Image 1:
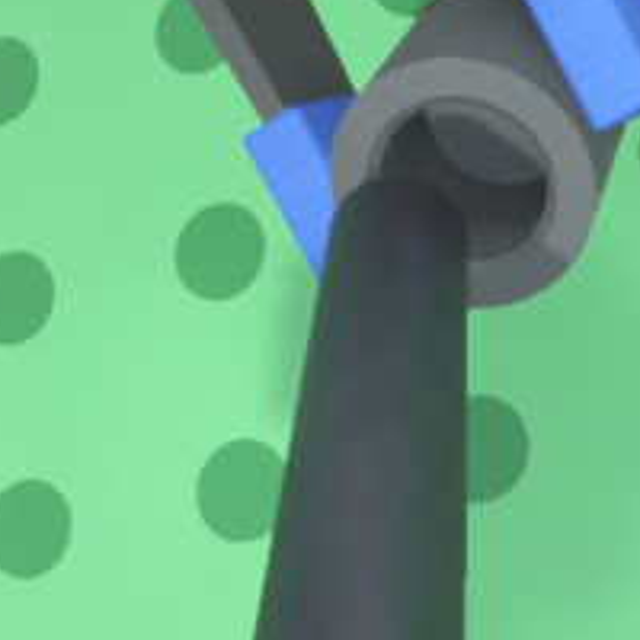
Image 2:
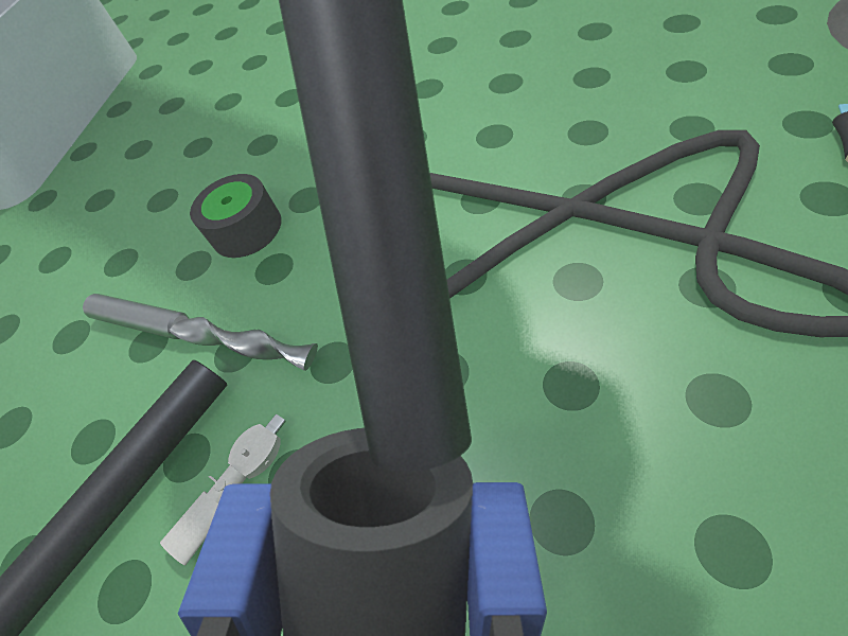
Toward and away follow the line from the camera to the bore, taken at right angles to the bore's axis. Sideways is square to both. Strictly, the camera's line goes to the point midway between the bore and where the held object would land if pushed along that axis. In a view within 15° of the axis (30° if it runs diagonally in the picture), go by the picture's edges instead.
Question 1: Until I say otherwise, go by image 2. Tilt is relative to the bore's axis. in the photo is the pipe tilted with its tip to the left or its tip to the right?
right
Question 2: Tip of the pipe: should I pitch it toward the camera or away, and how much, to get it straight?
Away, 7.2°
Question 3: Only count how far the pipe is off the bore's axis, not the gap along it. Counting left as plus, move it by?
6.4 mm
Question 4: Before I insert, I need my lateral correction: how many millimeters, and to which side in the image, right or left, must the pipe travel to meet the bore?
6.4 mm, left
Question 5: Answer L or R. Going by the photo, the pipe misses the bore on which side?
R
